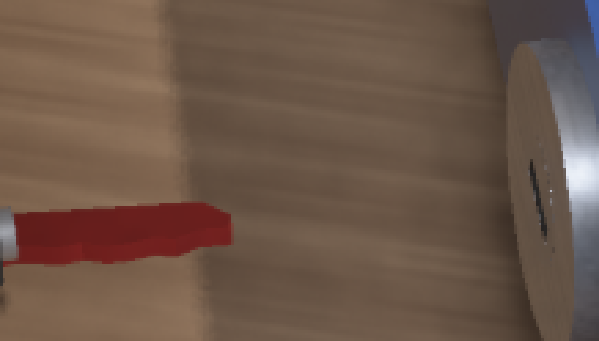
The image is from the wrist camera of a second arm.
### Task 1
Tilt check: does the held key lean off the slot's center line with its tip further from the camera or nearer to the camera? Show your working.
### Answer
If it were straight, the held key would be seen about 87° from end-on
It's seen about 94° from end-on
Its rear end leans 94 - 87 = 7° further from the camera, so its tip points nearer to the camera
Answer: nearer

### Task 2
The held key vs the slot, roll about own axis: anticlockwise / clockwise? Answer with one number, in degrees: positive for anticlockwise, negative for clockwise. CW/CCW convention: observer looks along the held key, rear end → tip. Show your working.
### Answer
Across its tip, its midline runs from (230, 220) to (232, 238)
Matched to the slot, that would run from (230, 224) to (232, 234)
So it's rolled about 30° anticlockwise
Answer: 30

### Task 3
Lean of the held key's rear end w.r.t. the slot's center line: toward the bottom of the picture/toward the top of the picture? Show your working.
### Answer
Tip at (231, 229)
10 mm back along its center line: (129, 235)
If it were straight, that would be at (129, 241)
The difference has a component of 5.8 px toward the top of the picture
At about 10.21 px/mm, that's 5.8 / 10.21 = 0.6 mm
Its rear end leans asin(0.6 / 10) = 3° that way, so its tip points toward the bottom of the picture
Answer: up

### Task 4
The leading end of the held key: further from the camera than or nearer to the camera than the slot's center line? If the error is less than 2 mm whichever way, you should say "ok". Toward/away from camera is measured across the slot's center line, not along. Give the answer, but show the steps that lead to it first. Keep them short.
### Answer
Tip at (231, 229), slot at (538, 199)
Gap along the axis ≈ 31.2 mm
Pushed straight in, it lands at (546, 192)
Its miss has a component of 8.4 px nearer to the camera
Scale that way ≈ 1.86 px/mm
Offset = 8.4 / 1.86 = 4.5 mm
Answer: nearer

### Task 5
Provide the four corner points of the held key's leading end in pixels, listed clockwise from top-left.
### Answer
(230, 214), (232, 232), (231, 245), (229, 227)

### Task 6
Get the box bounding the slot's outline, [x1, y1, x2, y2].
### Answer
[529, 156, 548, 243]

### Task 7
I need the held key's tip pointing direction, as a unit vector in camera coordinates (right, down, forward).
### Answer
[0.99, -0.06, -0.10]

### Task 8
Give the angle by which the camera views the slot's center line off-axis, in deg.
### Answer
80
